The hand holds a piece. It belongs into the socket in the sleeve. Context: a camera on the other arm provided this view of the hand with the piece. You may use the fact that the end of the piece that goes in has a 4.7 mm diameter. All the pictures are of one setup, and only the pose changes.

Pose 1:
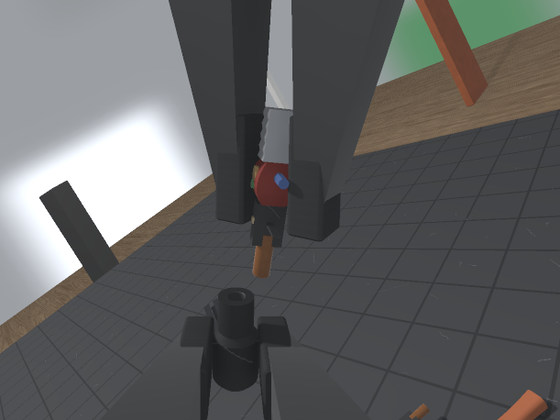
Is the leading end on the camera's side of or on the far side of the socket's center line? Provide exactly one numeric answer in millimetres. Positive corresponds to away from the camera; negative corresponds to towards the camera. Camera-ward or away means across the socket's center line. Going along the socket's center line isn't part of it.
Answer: -8.3

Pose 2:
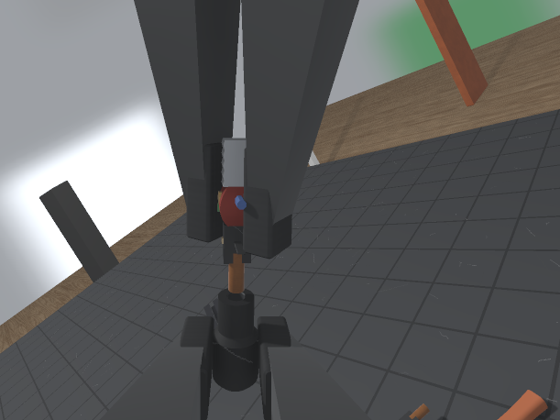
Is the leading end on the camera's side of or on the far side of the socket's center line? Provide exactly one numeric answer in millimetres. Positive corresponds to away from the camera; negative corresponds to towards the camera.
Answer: 0.0

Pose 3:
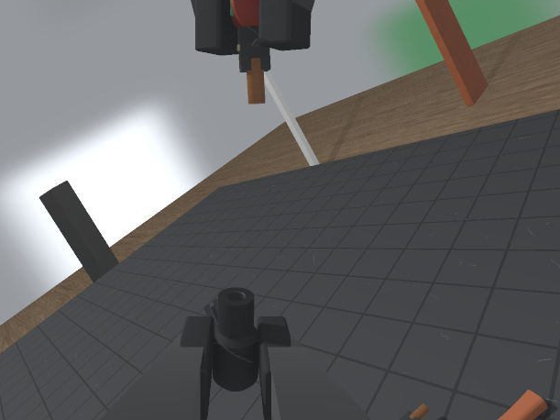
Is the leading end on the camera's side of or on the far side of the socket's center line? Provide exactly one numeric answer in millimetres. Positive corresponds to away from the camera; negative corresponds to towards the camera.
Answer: -3.5

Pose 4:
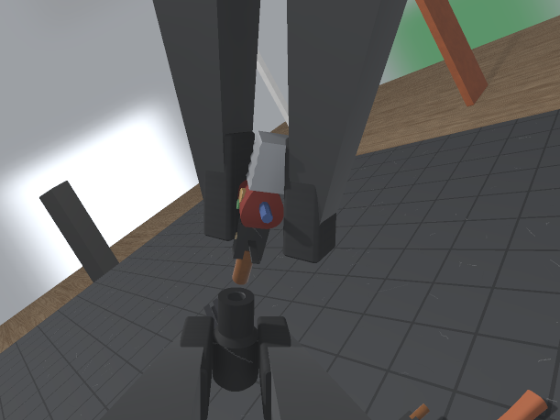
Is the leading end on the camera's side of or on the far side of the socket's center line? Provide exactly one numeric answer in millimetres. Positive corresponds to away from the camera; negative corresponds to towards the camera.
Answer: -2.6

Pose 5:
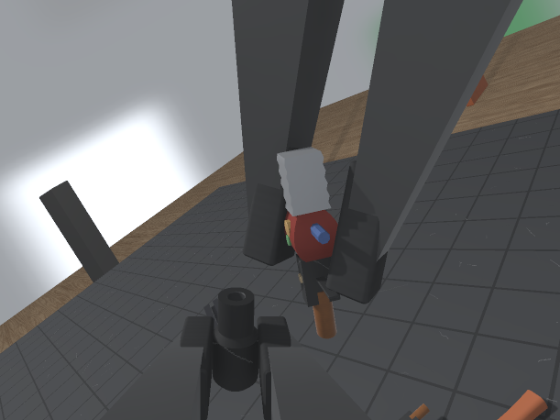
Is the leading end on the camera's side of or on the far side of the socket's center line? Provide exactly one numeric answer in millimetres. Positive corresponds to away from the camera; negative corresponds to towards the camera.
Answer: -17.6

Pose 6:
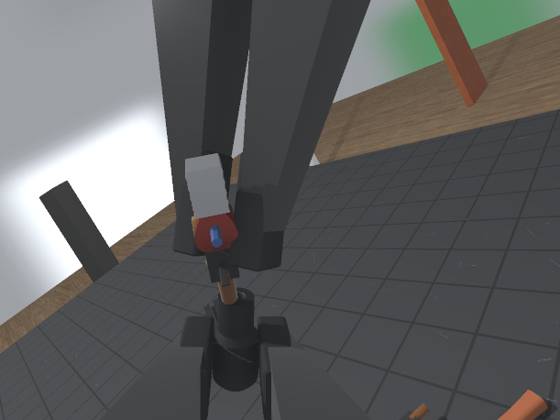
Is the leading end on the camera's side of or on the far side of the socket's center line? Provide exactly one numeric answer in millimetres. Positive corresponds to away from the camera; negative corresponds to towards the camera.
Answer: -2.9

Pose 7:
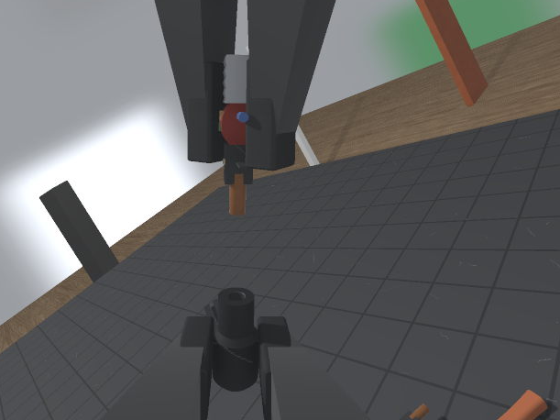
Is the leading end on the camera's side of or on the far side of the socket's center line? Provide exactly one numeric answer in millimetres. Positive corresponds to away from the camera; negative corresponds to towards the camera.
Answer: 0.1

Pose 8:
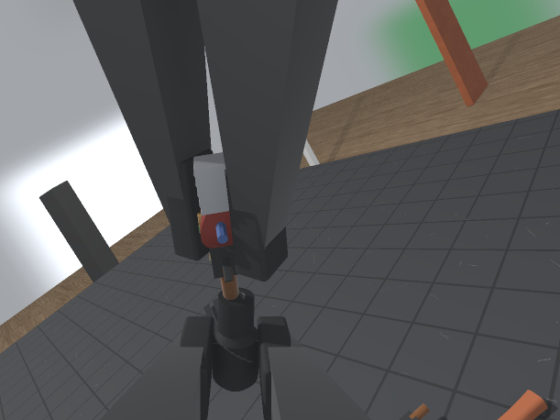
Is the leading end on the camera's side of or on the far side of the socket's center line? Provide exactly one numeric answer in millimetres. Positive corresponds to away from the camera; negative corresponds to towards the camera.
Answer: -0.5
